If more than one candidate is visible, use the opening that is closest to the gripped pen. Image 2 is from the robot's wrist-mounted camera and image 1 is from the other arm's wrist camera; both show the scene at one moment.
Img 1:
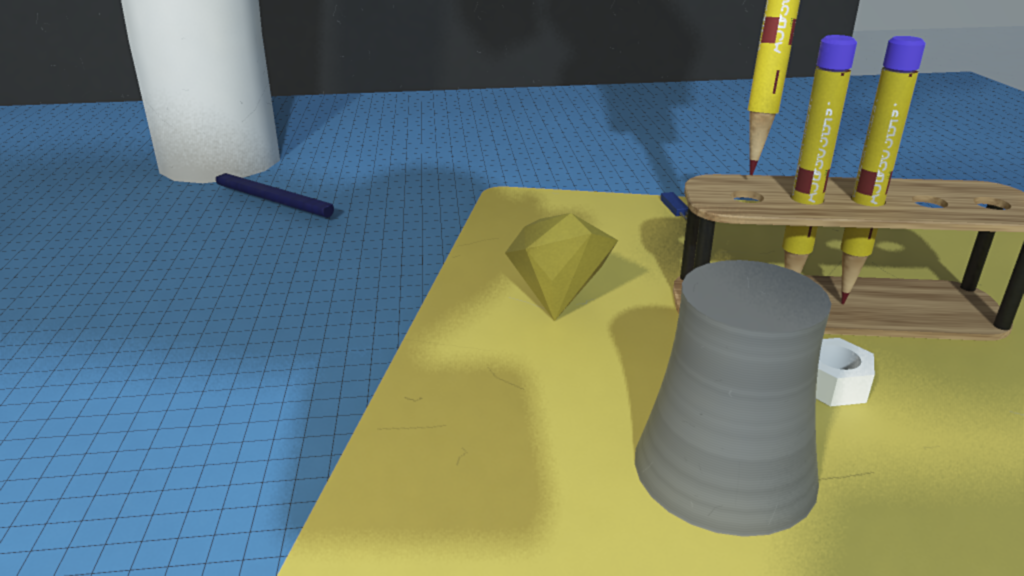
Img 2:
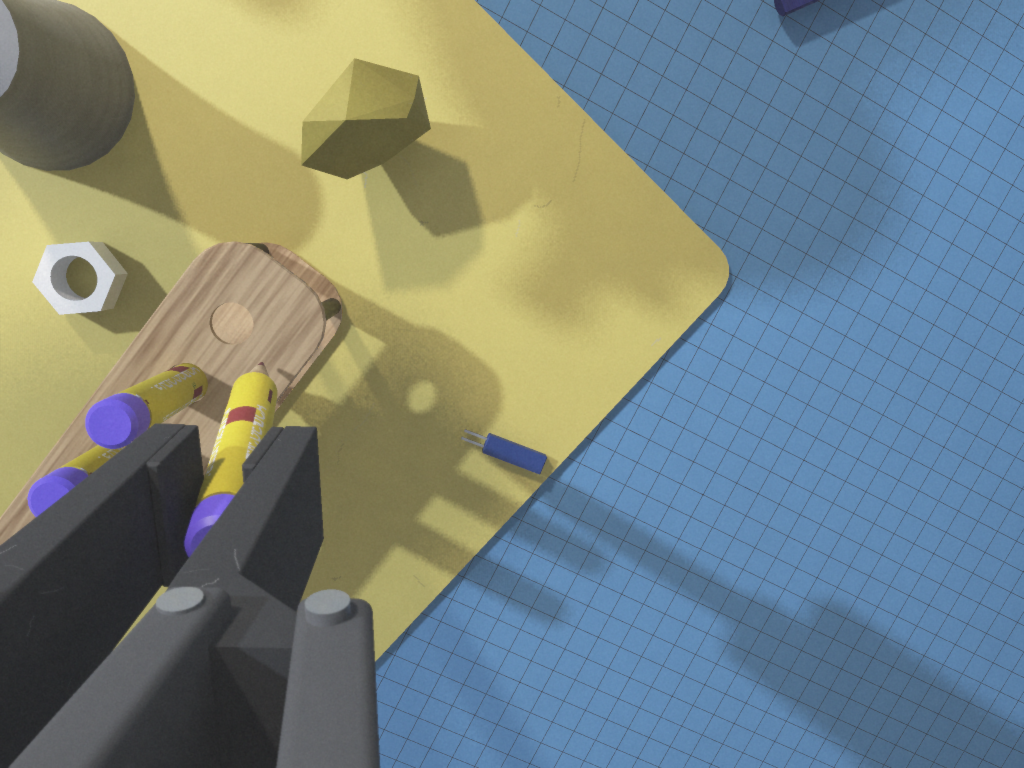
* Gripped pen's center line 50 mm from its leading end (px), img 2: [242, 443]
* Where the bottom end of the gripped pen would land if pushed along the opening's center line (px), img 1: [749, 183]
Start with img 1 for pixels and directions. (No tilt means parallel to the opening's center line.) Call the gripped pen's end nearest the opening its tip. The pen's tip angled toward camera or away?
toward
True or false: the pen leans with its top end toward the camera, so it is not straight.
False
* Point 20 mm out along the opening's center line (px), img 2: [210, 331]
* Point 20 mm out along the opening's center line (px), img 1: [756, 137]
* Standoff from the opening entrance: 3.0 mm
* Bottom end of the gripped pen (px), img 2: [261, 363]
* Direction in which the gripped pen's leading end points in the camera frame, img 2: [-0.21, -0.34, 0.92]
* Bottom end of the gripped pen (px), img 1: [751, 175]
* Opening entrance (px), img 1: [747, 196]
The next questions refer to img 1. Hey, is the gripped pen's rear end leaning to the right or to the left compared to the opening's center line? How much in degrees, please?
Right, 1 degree
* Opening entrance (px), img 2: [231, 323]
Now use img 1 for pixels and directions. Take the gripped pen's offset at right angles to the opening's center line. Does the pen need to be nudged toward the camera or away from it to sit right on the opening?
Toward it
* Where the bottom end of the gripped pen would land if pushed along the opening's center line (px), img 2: [264, 362]
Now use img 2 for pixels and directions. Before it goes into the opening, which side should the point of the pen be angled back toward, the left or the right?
It should be angled back toward the right.
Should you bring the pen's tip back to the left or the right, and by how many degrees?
The right, 6°
